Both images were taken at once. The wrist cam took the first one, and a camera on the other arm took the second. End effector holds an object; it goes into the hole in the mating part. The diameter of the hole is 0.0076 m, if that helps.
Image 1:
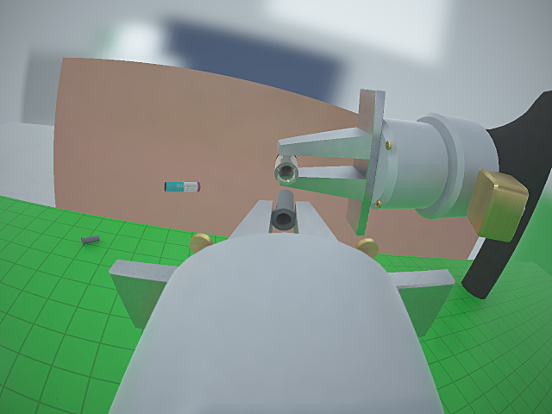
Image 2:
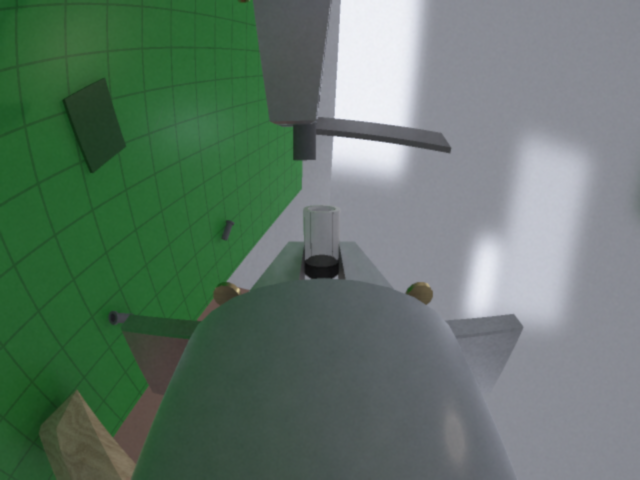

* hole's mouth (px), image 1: [286, 173]
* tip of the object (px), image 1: [285, 196]
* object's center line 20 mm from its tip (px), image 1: [283, 218]
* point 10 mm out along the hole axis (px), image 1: [286, 180]
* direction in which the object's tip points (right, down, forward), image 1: [0.07, -0.45, 0.89]
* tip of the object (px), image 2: [304, 160]
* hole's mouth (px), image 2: [321, 208]
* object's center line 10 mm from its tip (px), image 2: [304, 129]
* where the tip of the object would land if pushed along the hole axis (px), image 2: [305, 208]
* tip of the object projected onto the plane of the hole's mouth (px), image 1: [285, 183]
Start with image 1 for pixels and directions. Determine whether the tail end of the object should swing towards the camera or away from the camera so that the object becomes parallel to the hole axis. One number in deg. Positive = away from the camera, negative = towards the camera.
0
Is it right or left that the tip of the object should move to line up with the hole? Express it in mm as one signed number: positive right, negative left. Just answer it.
0.4
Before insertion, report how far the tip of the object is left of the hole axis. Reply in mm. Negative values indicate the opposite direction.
0.4
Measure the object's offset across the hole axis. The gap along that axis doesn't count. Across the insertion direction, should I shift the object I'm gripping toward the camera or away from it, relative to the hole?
I should shift it toward the camera.
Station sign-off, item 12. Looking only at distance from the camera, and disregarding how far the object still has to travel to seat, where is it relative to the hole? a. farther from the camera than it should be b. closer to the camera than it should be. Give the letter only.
a
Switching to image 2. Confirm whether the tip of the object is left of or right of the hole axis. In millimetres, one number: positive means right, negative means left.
-5.6
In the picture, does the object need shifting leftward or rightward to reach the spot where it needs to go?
It needs shifting rightward.
